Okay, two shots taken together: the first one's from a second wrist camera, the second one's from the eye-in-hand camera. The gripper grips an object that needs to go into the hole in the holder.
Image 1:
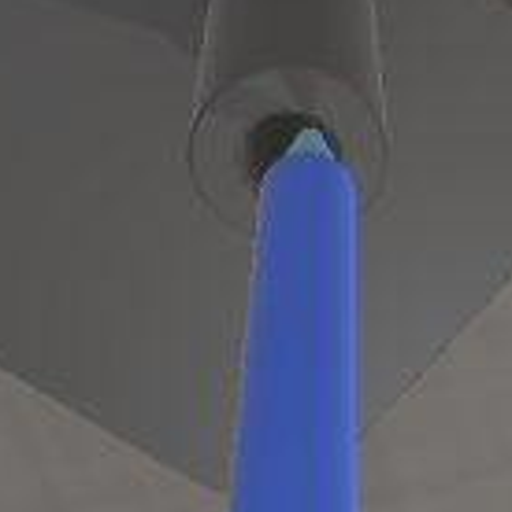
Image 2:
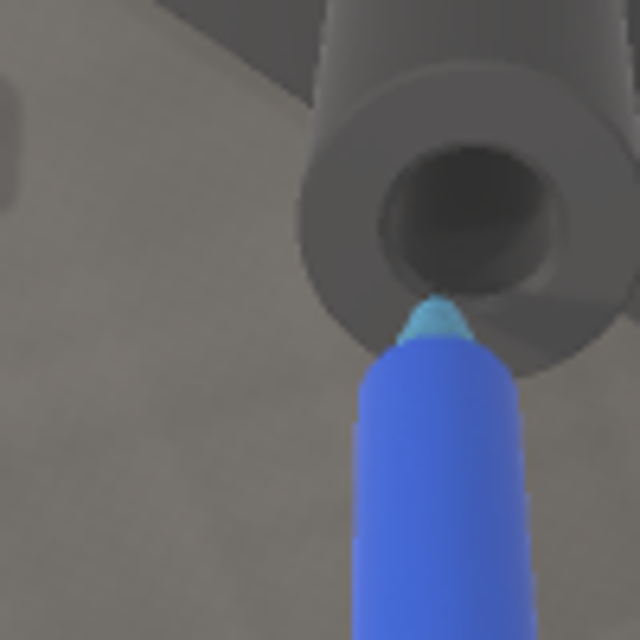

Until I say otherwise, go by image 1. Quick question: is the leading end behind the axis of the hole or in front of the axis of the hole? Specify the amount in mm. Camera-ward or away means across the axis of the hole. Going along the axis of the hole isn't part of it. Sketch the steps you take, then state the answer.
Image 1: leading end at (310, 124), hole at (288, 157)
Image 2: leading end at (435, 290), hole at (474, 228)
Let g be the gap along the axis, d the offset away from image 1's camera, and s the offset to the right in image 1
s ≈ 2.1 mm
In image 1 it looks -3.2 mm out along the axis: 0.45 g + 0.89 d - 0.01 s = -3.2
In image 2 it looks 3.4 mm out along the axis: 0.41 g - 0.91 d = 3.4
Solving: g = 0.2 mm, d = -3.7 mm
Answer: In front, 3.7 mm
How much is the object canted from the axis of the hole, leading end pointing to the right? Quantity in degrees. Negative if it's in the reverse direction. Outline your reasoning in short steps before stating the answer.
Leading end at (310, 124)
50 mm back along its center line: (293, 444)
If it were straight, that would be at (311, 445)
The difference has a component of 17.9 px to the left
At about 14.88 px/mm, that's 17.9 / 14.88 = 1.2 mm
Its tail end leans asin(1.2 / 50) = 1° that way, so its leading end points to the right
Answer: 1
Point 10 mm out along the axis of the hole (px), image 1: (286, 208)
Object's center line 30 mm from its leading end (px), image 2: (442, 577)
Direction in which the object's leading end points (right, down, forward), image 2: [-0.06, -0.38, 0.92]
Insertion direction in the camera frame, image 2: [-0.04, -0.38, 0.93]
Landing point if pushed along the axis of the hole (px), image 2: (435, 289)
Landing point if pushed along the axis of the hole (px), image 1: (310, 123)
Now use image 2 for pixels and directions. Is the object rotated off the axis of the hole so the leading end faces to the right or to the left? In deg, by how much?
Left, 1 deg
